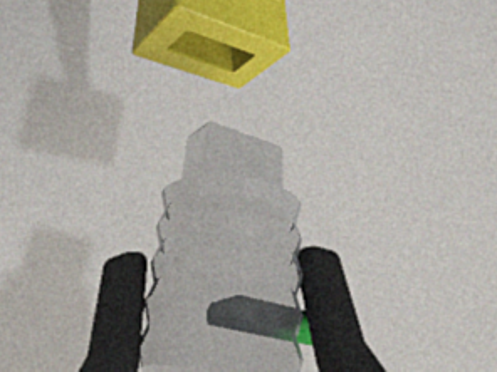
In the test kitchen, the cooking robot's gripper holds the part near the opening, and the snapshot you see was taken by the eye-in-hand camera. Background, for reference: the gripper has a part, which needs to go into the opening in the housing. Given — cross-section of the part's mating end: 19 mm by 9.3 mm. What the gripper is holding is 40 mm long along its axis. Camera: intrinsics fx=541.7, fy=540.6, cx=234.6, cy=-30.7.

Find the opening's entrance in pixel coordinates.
(211, 52)
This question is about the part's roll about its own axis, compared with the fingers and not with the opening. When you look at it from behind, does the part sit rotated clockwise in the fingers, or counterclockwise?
clockwise
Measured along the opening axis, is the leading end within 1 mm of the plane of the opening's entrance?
No
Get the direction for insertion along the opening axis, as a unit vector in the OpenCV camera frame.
[-0.02, -0.75, 0.67]
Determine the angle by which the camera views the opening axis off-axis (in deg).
57.0°
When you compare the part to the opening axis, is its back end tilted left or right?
Left
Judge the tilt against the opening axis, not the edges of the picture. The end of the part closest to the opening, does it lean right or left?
It leans right.
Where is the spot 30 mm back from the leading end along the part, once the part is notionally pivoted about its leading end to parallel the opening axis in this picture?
(239, 304)
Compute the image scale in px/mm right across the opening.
4.1
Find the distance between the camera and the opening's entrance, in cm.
13.3 cm
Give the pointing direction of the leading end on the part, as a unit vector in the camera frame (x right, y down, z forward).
[0.07, -0.73, 0.68]
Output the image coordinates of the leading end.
(235, 141)
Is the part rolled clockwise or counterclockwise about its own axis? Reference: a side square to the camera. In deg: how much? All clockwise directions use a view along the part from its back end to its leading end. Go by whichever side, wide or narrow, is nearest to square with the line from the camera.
Clockwise, 30.9°
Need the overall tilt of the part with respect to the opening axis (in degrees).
5.3°
